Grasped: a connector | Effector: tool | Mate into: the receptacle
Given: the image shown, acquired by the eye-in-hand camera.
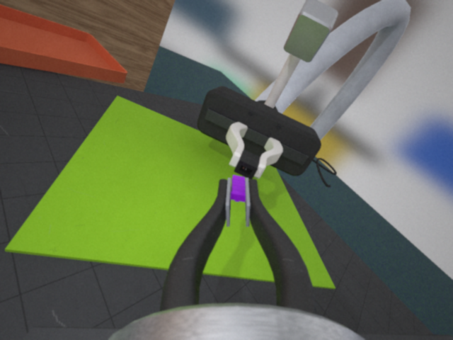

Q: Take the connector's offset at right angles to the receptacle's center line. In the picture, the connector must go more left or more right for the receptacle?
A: More right
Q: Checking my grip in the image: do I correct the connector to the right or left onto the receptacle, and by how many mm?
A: Right, 3 mm
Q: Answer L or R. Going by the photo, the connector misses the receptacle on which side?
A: L
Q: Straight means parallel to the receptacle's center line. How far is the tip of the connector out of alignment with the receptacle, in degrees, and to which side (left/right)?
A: 11 degrees, left
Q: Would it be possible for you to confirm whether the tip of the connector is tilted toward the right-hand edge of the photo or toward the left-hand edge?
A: It is tilted toward the left-hand edge.
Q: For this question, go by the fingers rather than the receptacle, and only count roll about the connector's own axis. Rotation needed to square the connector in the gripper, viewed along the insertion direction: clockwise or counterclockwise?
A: Counterclockwise
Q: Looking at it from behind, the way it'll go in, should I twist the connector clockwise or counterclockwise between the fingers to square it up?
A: counterclockwise
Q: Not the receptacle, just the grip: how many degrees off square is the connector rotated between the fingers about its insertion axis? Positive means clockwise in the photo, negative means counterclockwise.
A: 13°
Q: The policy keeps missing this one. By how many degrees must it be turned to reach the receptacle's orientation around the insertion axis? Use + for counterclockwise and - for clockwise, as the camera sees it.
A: -10°
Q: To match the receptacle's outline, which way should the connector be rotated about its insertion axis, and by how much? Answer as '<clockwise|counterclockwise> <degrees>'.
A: clockwise 10
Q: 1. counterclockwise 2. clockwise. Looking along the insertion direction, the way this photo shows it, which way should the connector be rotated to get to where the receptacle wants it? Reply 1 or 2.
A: 2
